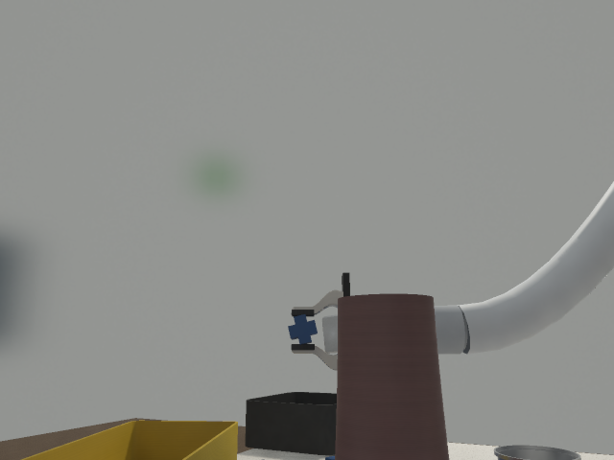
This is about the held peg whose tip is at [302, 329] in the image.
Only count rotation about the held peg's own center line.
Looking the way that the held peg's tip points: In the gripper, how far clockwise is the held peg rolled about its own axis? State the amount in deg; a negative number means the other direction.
13
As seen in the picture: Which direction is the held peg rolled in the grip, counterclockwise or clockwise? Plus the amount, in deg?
counterclockwise, 13°
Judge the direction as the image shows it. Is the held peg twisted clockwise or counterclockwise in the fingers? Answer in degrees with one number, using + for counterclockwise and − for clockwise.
13
